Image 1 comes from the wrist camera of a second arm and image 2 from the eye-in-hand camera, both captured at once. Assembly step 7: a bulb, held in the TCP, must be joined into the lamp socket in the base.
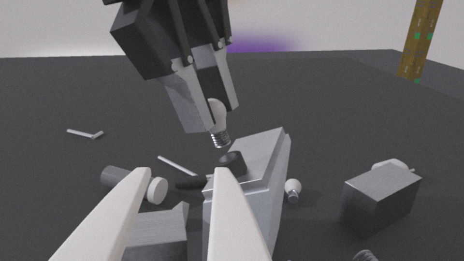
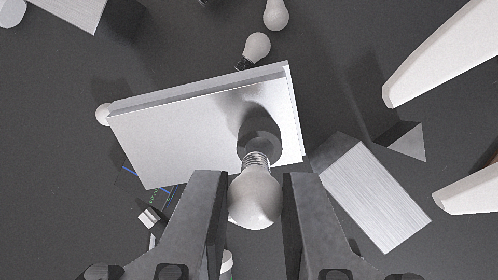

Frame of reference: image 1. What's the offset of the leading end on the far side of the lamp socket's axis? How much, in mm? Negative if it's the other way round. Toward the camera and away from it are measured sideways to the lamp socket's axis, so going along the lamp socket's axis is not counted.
1
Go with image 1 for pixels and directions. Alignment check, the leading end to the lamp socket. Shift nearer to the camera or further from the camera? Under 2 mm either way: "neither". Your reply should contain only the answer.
neither
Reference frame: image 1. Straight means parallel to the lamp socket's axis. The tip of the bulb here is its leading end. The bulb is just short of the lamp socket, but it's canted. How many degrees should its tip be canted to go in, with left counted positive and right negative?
-4°
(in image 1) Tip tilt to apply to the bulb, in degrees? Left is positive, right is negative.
-4°
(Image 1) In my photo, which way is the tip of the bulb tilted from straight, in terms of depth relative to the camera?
Away from the camera
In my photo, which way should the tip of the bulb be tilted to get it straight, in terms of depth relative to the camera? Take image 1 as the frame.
Toward the camera
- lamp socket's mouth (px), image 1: (227, 157)
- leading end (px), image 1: (223, 144)
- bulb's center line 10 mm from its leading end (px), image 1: (218, 131)
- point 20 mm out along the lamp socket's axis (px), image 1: (216, 133)
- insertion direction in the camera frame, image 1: [0.38, 0.88, 0.28]
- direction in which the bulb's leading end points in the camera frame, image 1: [0.30, 0.89, 0.34]
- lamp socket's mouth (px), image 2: (259, 150)
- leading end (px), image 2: (255, 163)
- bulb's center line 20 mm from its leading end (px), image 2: (255, 191)
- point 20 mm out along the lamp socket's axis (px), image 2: (259, 178)
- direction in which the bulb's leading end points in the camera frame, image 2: [0.03, -0.44, 0.90]
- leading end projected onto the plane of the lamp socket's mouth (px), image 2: (256, 149)
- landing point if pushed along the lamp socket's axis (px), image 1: (228, 156)
